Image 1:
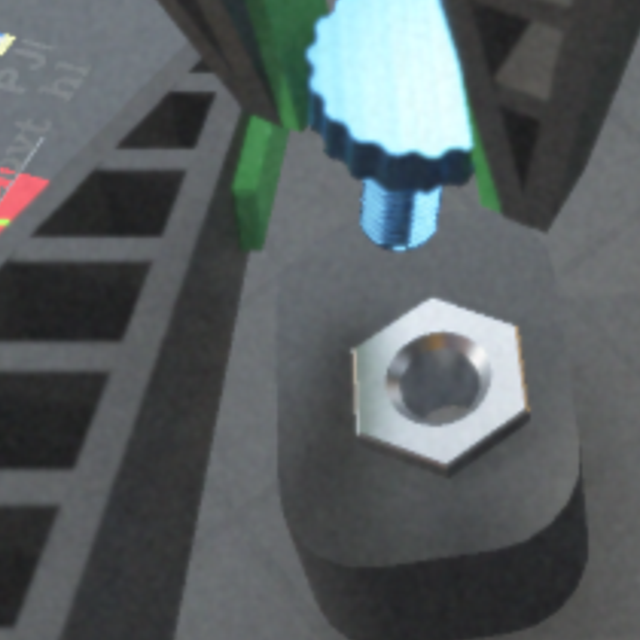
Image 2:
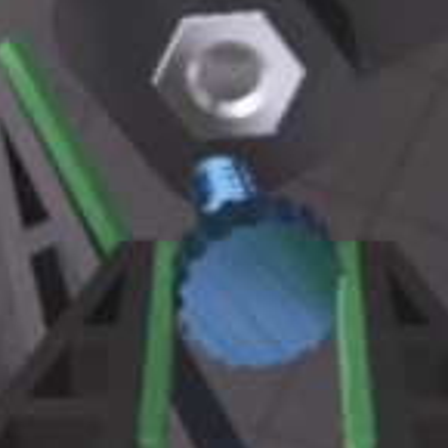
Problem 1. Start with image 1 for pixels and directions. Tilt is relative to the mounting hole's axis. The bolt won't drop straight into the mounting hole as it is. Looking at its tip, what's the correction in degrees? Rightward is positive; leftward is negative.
+9.7°
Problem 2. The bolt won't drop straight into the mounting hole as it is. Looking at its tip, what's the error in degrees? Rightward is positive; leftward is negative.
-9.7°
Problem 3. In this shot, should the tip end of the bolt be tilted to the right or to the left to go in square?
It should be tilted to the right.
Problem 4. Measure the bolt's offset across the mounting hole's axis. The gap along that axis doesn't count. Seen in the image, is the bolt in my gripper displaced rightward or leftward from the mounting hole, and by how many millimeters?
Leftward, 0.7 mm
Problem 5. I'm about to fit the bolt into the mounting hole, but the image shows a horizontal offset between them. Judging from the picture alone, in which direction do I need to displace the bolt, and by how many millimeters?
Right, 0.7 mm.
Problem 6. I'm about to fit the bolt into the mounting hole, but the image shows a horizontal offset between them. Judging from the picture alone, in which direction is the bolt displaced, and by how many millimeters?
Left, 0.7 mm.
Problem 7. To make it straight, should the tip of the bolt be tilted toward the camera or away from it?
The tip should be tilted 6.9° toward the camera.
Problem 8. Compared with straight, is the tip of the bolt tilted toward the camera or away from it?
The tip is tilted 6.9° away from the camera.
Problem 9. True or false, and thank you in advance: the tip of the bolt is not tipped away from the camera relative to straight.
False
